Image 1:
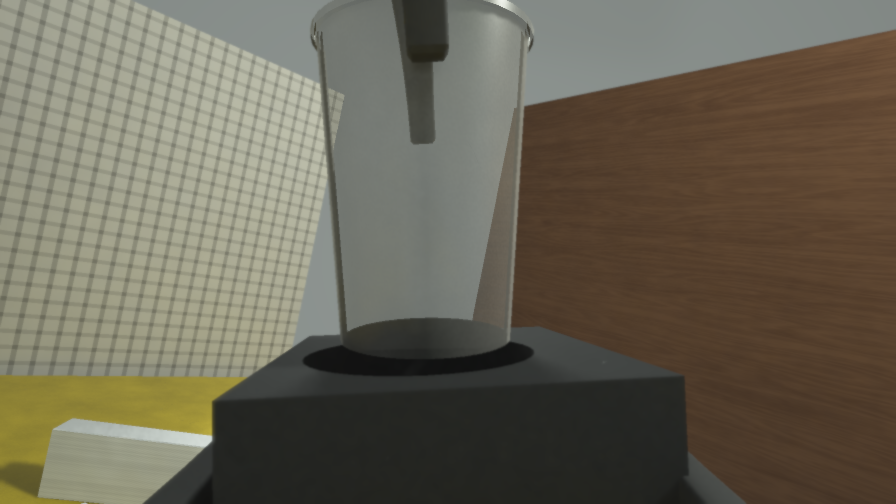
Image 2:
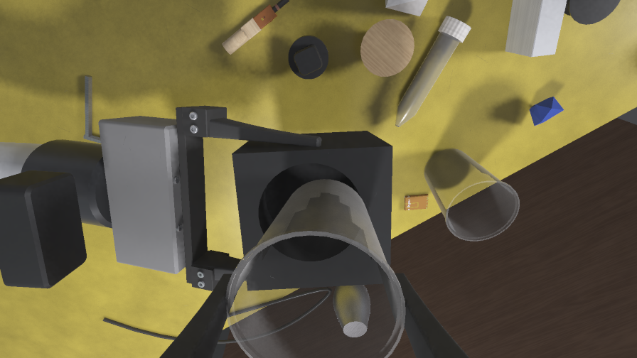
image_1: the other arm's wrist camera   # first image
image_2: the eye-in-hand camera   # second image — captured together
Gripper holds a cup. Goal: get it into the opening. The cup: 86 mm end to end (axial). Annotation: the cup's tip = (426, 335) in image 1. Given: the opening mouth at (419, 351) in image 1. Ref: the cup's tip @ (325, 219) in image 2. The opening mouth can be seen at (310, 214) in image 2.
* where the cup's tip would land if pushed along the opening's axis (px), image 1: (426, 346)
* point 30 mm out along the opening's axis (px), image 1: (417, 245)
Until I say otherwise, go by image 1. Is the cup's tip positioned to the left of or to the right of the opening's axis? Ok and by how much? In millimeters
right, 1.9 mm
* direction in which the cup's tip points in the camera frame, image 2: [0.07, -0.28, 0.96]
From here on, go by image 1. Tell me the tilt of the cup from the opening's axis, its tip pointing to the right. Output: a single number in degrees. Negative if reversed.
-1
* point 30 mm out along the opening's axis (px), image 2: (311, 235)
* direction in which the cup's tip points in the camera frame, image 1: [0.01, 1.00, 0.07]
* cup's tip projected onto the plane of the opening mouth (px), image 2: (325, 217)
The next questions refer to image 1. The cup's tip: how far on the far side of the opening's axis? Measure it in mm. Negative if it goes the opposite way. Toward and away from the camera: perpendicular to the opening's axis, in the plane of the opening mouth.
8.6
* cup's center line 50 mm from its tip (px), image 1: (424, 167)
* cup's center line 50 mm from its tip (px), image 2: (320, 261)
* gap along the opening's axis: 3.3 mm
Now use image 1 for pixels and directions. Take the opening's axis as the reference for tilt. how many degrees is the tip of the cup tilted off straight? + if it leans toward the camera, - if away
-6°
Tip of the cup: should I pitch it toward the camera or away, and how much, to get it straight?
Toward, 6°
